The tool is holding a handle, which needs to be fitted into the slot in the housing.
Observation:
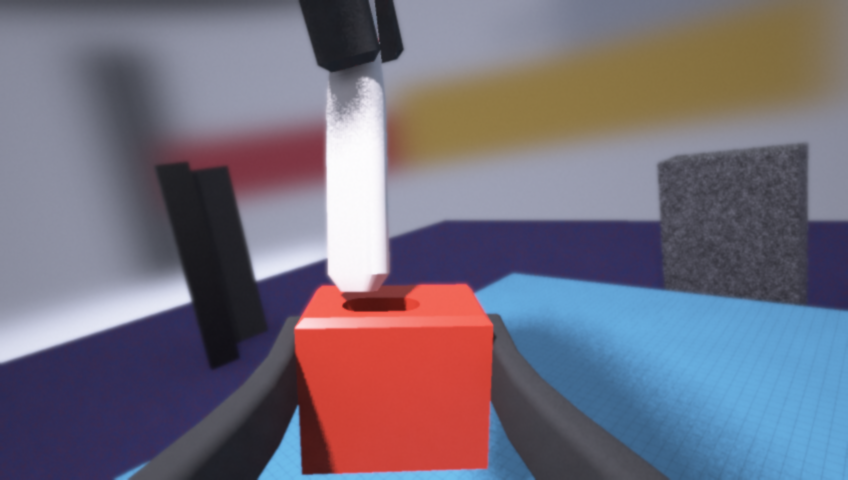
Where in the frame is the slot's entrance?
(381, 304)
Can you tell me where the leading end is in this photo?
(358, 290)
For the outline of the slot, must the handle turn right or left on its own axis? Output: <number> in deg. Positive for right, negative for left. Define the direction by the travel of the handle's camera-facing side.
35
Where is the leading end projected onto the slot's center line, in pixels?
(381, 290)
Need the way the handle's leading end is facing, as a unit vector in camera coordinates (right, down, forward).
[0.03, 1.00, -0.07]
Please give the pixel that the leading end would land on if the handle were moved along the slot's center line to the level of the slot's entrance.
(358, 304)
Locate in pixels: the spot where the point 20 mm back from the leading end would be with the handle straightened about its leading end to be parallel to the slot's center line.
(356, 205)
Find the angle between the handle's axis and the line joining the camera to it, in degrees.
87
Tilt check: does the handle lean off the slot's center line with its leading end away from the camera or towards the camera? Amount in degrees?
14° towards
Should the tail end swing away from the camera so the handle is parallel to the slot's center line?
No
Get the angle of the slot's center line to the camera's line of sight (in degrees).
71
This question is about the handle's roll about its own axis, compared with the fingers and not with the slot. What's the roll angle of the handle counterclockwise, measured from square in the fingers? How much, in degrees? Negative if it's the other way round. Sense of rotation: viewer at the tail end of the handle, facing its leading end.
-17
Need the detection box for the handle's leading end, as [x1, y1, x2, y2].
[340, 290, 376, 291]
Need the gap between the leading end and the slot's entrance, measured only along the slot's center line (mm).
3.3
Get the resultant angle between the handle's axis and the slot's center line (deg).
14
